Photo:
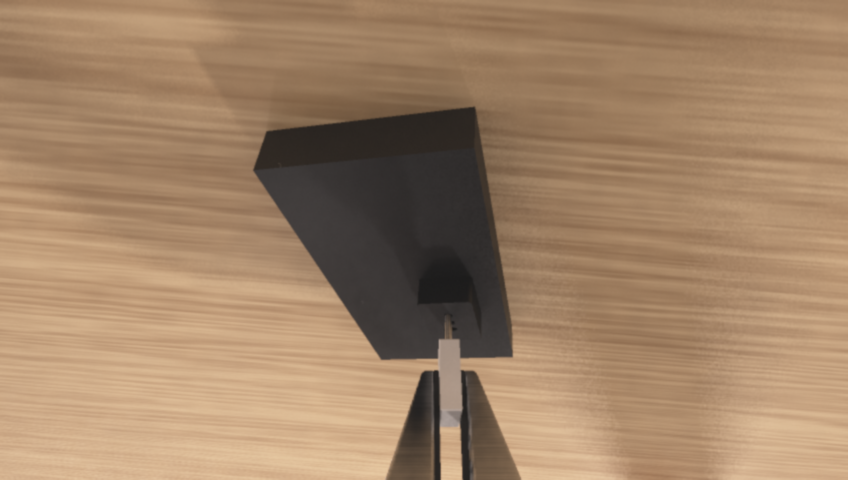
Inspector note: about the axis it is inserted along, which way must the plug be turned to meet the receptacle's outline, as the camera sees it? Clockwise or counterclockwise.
counterclockwise
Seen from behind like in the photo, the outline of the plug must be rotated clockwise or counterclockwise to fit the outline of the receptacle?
counterclockwise
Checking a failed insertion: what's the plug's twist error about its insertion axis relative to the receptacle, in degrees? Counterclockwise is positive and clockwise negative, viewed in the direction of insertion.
-12°
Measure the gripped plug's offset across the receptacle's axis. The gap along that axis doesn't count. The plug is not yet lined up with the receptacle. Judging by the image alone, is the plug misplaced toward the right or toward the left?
Toward the left
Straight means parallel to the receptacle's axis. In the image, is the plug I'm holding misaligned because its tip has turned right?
No
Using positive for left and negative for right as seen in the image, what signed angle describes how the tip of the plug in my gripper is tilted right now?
4°
